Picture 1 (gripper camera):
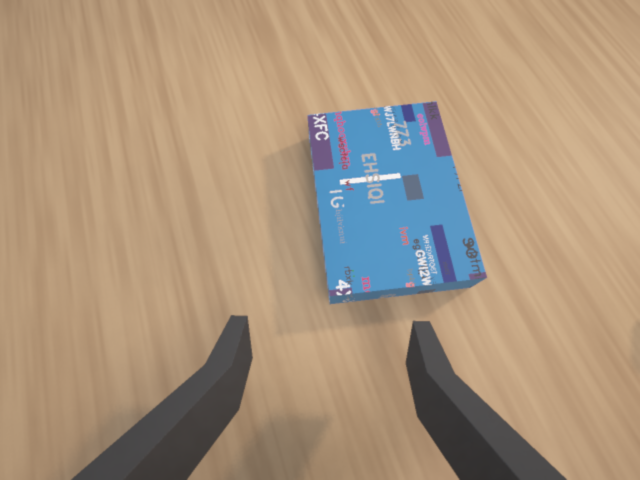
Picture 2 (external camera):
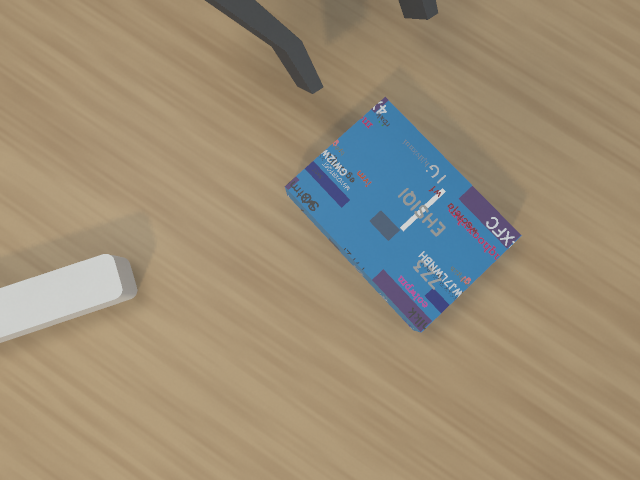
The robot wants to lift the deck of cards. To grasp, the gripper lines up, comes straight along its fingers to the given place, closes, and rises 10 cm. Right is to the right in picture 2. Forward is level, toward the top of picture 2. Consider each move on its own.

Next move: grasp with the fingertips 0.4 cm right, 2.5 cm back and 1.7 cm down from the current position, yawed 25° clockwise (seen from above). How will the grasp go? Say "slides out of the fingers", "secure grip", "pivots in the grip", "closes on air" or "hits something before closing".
slides out of the fingers

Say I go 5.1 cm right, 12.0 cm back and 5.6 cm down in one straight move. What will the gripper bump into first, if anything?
The deck of cards

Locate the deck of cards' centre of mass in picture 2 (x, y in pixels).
(399, 214)
